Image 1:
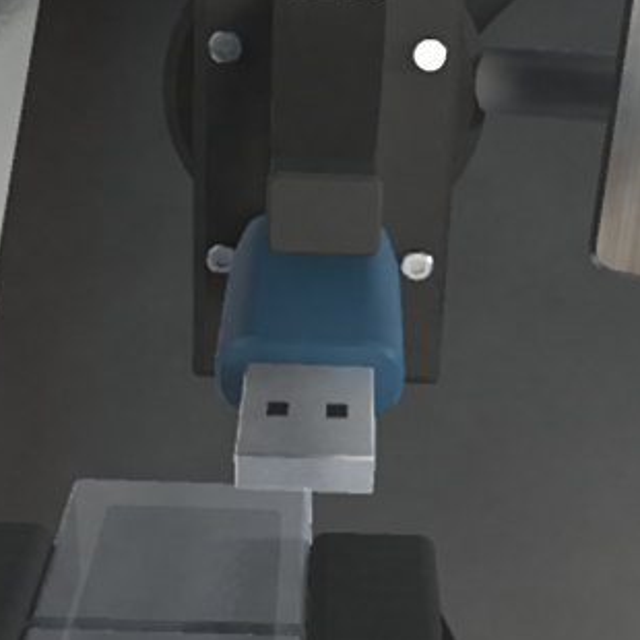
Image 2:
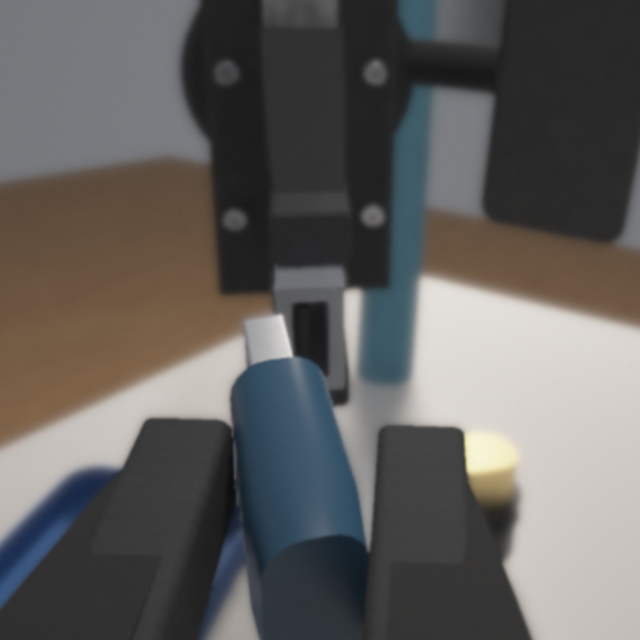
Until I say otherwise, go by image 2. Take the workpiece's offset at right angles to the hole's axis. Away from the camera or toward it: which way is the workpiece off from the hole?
toward

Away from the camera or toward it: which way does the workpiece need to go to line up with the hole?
away

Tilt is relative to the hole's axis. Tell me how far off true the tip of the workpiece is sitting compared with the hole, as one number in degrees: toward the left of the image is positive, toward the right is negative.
8.3°

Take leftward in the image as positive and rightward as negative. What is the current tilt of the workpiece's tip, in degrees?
8.3°

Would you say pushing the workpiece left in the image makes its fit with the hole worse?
Yes
